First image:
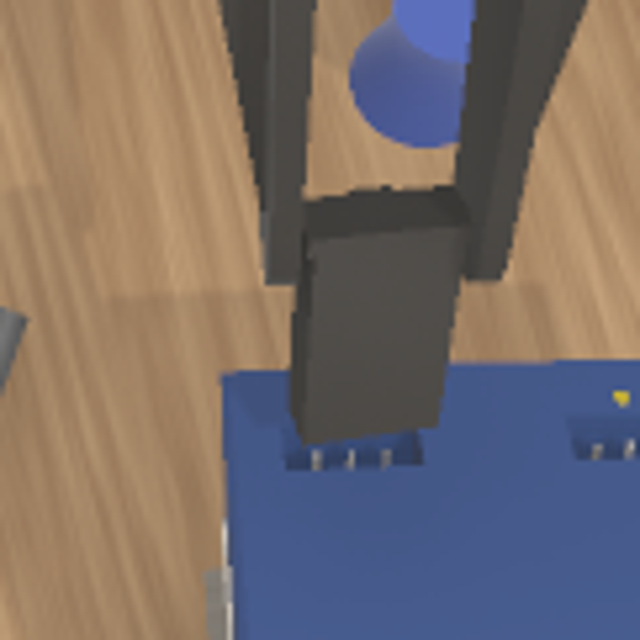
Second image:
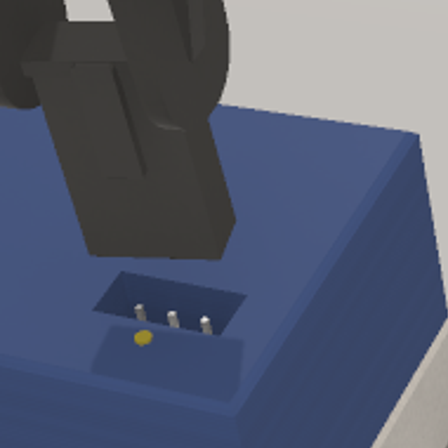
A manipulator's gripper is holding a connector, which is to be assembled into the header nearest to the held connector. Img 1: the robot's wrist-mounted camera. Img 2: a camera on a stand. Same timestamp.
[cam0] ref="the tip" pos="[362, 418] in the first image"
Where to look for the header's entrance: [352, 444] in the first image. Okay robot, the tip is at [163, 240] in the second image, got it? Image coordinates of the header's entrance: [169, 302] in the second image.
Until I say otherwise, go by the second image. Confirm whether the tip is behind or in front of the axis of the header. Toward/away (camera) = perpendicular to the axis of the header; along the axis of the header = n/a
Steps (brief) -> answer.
The second image: tip at [163, 240], header at [169, 302]
The first image: tip at [362, 418], header at [352, 444]
Let g be the gap along the axis, d the offset away from the second image's camera, and s the offset to the right in the second image
s ≈ 0.9 mm
In the second image it looks 6.9 mm out along the axis: 0.78 g + 0.62 d = 6.9
In the first image it looks 3.1 mm out along the axis: 0.68 g - 0.53 d - 0.51 s = 3.1
Solving: g = 7.0 mm, d = 2.3 mm
Answer: Behind
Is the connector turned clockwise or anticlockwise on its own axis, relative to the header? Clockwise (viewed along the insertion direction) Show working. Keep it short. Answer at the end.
Across its tip, its midline runs from [98, 238] to [229, 242]
Matched to the header, that would run from [103, 230] to [225, 249]
So it's rolled about 10° anticlockwise
Answer: Anticlockwise
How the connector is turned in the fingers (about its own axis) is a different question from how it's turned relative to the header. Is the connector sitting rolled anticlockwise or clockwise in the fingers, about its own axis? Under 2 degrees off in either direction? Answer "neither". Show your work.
Across its tip, its midline runs from [98, 238] to [229, 242]
Square in the fingers, that would run from [103, 230] to [225, 249]
So it's rolled about 10° anticlockwise
Answer: Anticlockwise
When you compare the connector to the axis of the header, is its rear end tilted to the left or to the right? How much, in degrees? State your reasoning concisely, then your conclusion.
Tip at [163, 240]
20 mm back along its center line: [121, 100]
If it were straight, that would be at [130, 95]
The difference has a component of 9.6 px to the left
At about 9.25 px/mm, that's 9.6 / 9.25 = 1.0 mm
Its rear end leans asin(1.0 / 20) = 3° that way, so its tip points to the right
Answer: Left, 3 degrees
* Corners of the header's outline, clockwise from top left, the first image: [280, 425], [416, 419], [425, 465], [285, 471]
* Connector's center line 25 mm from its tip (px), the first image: [381, 236]
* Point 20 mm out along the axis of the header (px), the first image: [361, 318]
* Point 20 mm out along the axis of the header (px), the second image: [136, 161]
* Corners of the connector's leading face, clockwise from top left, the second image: [107, 219], [237, 222], [221, 262], [90, 258]
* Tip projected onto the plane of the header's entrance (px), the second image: [174, 288]
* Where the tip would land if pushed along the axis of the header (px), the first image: [359, 459]
